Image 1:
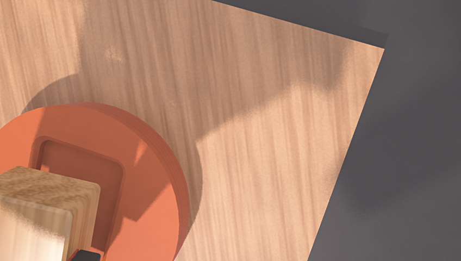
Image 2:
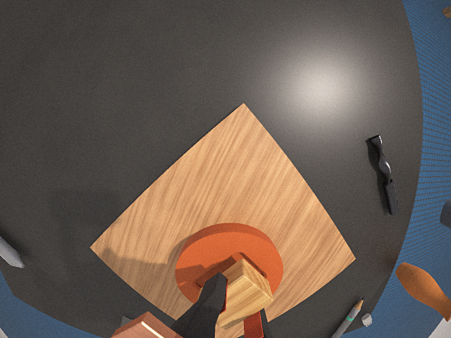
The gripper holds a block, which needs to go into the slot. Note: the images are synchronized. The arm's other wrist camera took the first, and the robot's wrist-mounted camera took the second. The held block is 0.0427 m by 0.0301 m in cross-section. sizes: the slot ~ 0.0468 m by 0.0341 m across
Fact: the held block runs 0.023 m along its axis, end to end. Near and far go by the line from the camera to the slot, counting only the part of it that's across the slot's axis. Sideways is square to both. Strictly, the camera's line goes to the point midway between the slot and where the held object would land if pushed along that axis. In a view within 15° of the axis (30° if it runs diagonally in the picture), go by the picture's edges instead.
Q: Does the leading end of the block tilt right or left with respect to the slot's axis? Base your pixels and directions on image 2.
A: right
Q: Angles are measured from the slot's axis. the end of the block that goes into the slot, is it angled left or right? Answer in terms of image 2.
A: right
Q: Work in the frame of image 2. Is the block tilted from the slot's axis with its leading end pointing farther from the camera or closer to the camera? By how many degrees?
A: 7° farther
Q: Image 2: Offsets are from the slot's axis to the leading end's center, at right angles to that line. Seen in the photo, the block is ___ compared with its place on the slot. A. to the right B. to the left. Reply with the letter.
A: A
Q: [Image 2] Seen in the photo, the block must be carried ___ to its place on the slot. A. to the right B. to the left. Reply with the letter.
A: B
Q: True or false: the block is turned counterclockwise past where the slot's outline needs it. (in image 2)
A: True
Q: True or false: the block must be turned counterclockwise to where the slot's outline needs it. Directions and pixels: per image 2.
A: False
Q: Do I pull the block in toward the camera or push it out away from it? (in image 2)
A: Push it out away from the camera, 2 mm.
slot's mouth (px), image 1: [67, 209]
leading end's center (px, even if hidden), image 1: [51, 228]
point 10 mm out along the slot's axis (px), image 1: [51, 220]
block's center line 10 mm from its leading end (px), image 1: [36, 243]
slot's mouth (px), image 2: [229, 281]
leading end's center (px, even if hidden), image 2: [234, 286]
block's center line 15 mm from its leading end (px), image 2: [233, 298]
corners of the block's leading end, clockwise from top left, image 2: [201, 288], [242, 258], [267, 281], [226, 309]
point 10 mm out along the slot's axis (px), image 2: [230, 290]
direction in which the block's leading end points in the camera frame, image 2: [0.04, -0.05, 1.00]
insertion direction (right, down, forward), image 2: [-0.03, -0.16, 0.99]
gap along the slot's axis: 9 mm
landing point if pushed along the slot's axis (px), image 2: [233, 278]
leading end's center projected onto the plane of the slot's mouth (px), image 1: [66, 219]
